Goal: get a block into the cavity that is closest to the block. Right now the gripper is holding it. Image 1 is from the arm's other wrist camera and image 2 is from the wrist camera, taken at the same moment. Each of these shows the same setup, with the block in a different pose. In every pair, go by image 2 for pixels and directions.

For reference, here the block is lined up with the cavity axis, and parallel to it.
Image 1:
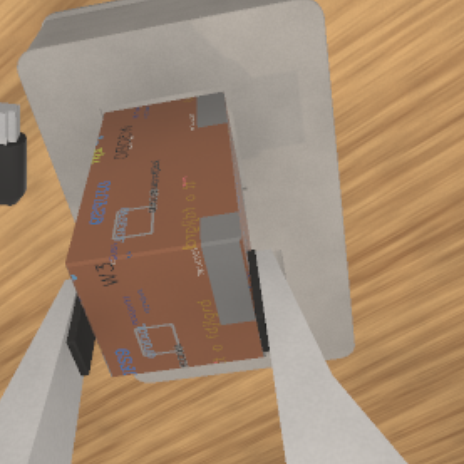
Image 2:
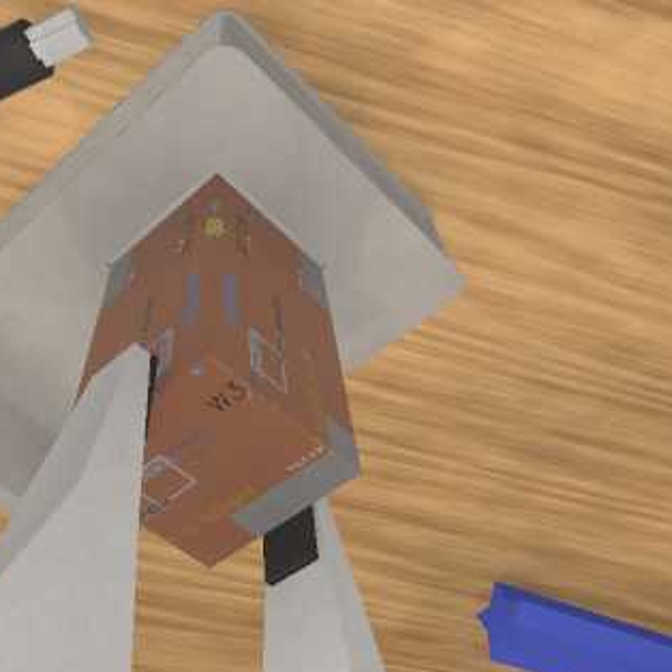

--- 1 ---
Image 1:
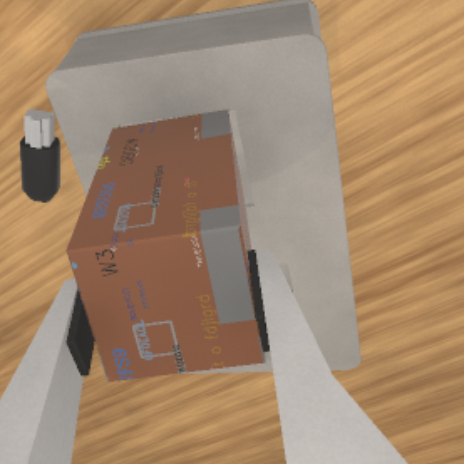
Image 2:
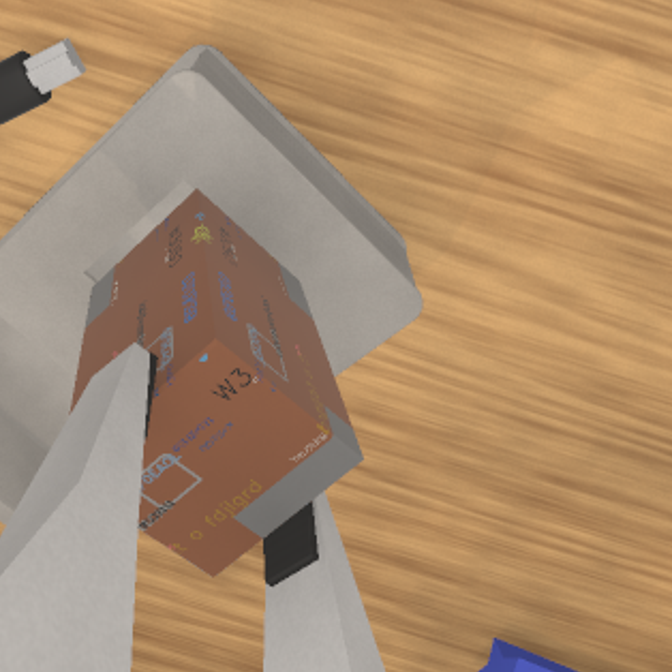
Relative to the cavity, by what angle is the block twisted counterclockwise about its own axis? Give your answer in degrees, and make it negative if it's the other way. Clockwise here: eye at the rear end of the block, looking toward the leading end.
-0.9
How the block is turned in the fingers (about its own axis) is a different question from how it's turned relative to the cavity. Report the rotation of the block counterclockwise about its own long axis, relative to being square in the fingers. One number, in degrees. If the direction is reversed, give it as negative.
-0.5
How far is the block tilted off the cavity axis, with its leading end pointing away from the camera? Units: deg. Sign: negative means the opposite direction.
2.9
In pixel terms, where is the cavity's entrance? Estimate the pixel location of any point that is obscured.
(186, 277)

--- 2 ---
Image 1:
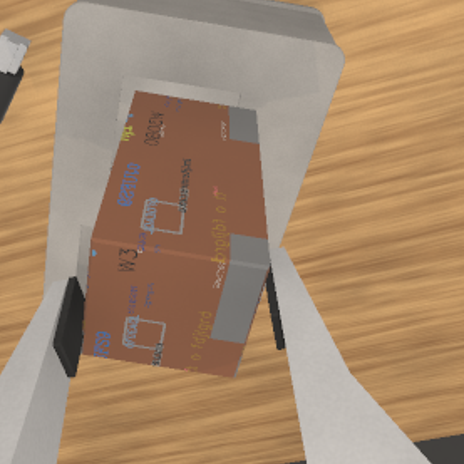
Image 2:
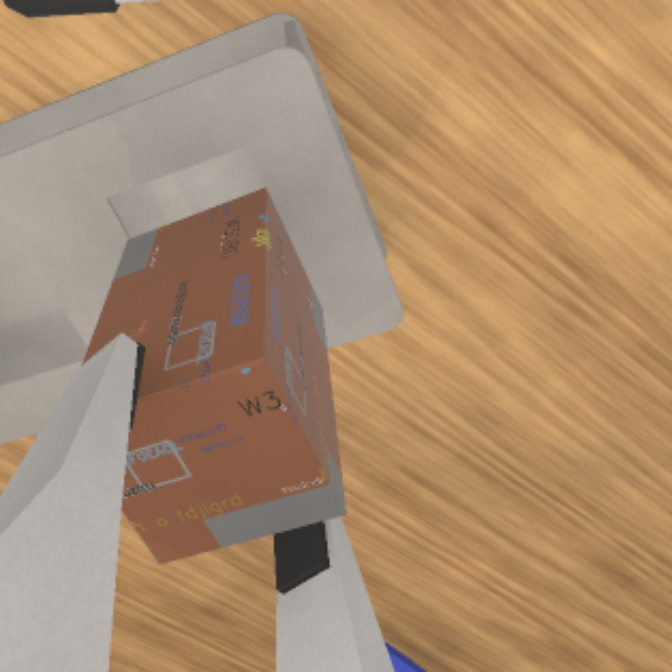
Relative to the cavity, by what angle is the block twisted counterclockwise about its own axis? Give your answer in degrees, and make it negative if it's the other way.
1.4
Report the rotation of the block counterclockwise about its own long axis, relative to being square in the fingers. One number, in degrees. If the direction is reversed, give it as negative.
-20.2
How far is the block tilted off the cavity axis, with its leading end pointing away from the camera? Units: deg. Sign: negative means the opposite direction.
3.2
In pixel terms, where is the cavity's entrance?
(204, 233)

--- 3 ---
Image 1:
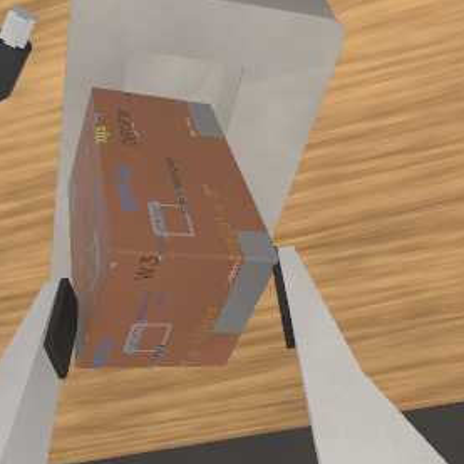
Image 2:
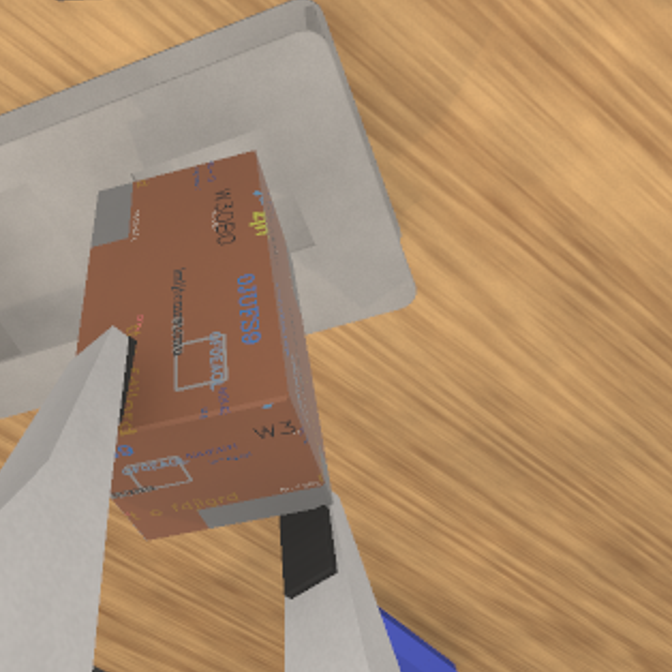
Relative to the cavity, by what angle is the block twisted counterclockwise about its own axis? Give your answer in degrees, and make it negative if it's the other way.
-6.7
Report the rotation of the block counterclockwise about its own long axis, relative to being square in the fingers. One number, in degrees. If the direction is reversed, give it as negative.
-28.5
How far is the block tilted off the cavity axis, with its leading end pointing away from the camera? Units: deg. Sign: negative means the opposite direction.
-9.6
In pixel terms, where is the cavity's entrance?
(224, 210)

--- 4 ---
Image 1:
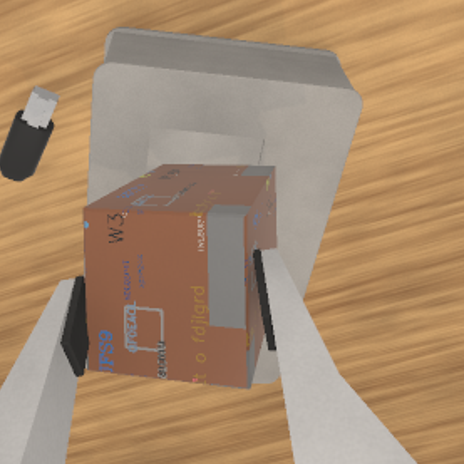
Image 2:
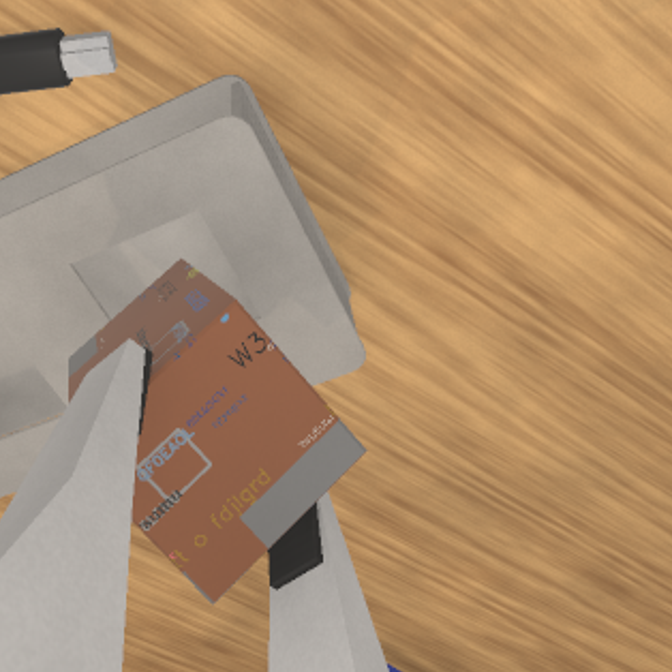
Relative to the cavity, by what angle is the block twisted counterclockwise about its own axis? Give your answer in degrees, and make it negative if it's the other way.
11.7
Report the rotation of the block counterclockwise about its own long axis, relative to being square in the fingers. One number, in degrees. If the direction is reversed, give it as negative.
-9.0
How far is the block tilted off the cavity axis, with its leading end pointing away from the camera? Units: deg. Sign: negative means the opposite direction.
28.1
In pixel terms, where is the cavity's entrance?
(167, 292)

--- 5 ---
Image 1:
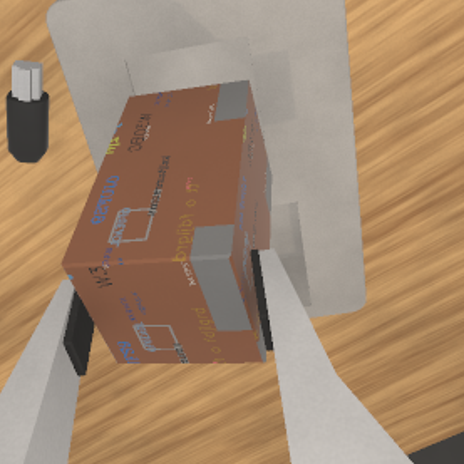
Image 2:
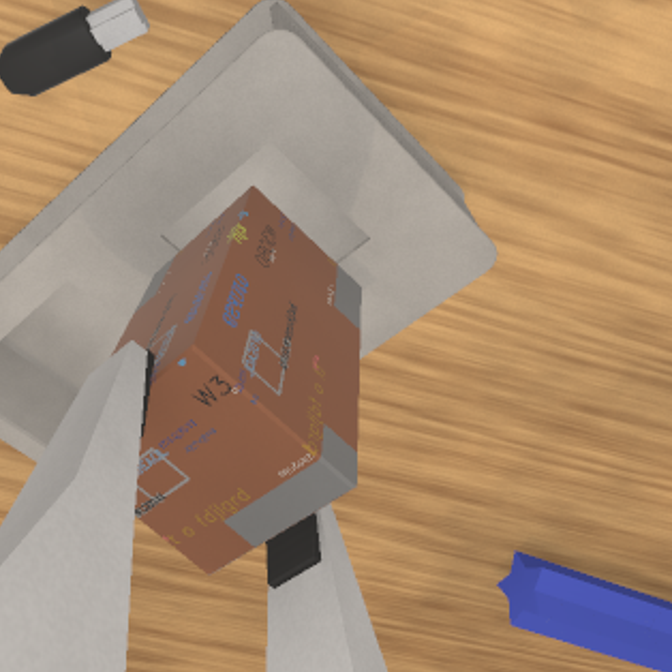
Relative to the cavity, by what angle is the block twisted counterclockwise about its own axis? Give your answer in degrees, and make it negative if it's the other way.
3.1
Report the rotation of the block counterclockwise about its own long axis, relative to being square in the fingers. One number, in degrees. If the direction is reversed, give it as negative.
3.5
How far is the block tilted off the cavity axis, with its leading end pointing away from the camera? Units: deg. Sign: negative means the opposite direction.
4.3
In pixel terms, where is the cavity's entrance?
(265, 237)
